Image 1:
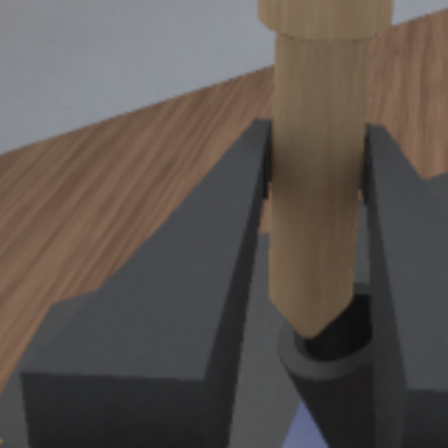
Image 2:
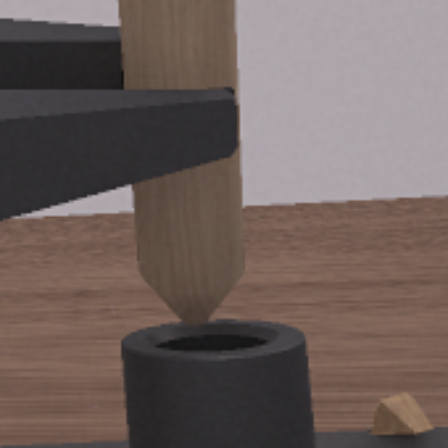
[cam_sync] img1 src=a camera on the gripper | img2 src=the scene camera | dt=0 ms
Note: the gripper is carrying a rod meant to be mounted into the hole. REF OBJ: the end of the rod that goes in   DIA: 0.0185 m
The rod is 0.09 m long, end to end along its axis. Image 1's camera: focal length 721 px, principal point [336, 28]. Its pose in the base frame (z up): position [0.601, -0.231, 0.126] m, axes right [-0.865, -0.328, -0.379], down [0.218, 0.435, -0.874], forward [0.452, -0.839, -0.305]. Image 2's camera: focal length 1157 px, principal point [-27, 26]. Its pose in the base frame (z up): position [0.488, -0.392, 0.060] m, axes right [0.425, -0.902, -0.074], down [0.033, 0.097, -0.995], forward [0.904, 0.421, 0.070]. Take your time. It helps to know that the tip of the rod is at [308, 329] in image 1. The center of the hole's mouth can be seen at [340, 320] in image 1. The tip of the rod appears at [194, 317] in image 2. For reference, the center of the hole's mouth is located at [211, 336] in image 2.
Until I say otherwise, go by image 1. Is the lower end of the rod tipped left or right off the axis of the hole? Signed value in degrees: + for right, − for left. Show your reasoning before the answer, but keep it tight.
Lower end at [308, 329]
50 mm back along its center line: [318, 131]
If it were straight, that would be at [212, 146]
The difference has a component of 99.5 px right
At about 5.0 px/mm, that's 99.5 / 5.0 = 19.9 mm
Its back end leans asin(19.9 / 50) = 23° that way, so its lower end points left
Answer: -23

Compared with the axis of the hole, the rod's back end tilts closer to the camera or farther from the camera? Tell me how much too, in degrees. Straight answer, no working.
Closer, 10 degrees
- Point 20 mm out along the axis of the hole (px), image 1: [306, 252]
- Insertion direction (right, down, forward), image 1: [0.38, 0.87, 0.30]
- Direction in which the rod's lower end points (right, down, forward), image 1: [-0.05, 0.94, 0.34]
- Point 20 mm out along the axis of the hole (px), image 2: [201, 220]
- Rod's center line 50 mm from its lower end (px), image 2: [179, 63]
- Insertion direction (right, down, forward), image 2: [0.07, 0.99, -0.07]
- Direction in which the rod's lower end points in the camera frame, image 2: [0.12, 0.93, 0.36]
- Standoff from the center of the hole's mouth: 2.2 mm
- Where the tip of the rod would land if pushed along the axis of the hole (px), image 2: [195, 329]
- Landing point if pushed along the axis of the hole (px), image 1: [312, 336]

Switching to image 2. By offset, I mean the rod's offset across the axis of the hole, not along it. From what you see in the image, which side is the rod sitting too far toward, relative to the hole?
The left

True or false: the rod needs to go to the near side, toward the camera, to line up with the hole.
True

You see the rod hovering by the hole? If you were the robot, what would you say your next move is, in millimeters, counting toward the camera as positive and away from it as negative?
+6.6 mm

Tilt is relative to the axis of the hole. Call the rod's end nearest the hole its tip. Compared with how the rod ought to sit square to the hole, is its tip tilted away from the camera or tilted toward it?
Away from the camera

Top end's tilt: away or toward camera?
toward
